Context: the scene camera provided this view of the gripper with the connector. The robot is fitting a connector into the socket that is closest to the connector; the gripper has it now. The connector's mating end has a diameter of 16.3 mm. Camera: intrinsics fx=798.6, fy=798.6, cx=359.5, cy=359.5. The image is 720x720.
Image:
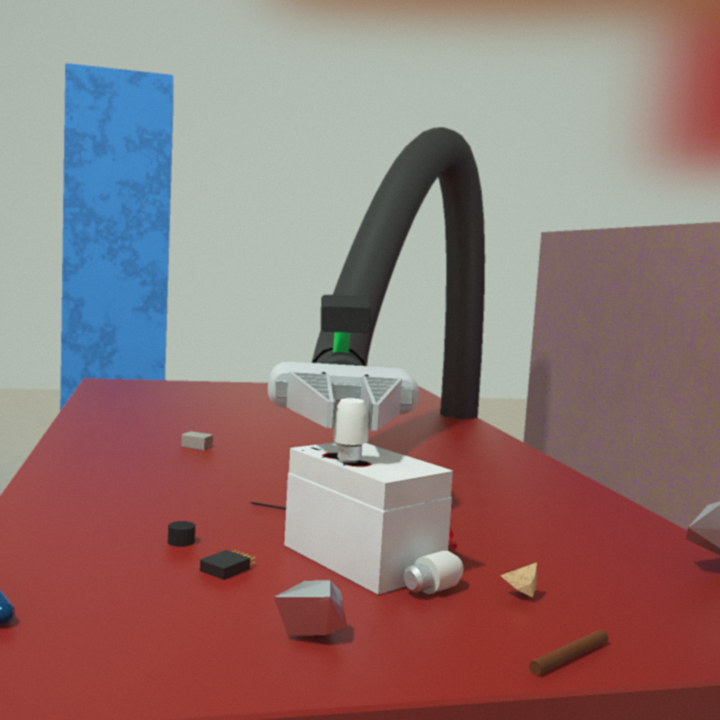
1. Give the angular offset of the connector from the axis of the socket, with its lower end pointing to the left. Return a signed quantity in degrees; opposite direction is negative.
-1
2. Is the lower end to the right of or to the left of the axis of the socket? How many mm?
5.1 mm left
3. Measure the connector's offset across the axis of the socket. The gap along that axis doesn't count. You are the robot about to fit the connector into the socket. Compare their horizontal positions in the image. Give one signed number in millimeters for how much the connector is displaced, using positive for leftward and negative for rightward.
+5.1 mm
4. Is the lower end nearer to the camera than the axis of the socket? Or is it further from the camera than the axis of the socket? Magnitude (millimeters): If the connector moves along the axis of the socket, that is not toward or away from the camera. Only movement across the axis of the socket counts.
Hard to tell from this view: somewhere between 3.0 mm nearer and 9.0 mm further. A closer look or another angle would help.
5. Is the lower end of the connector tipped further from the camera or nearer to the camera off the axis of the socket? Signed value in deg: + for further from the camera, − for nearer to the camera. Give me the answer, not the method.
+2
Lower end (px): [349, 460]
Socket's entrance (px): [357, 463]
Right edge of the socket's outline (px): [369, 464]
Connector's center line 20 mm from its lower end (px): [350, 431]
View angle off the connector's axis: 74°
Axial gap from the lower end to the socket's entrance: 1.3 mm
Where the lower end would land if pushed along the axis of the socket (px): [349, 462]
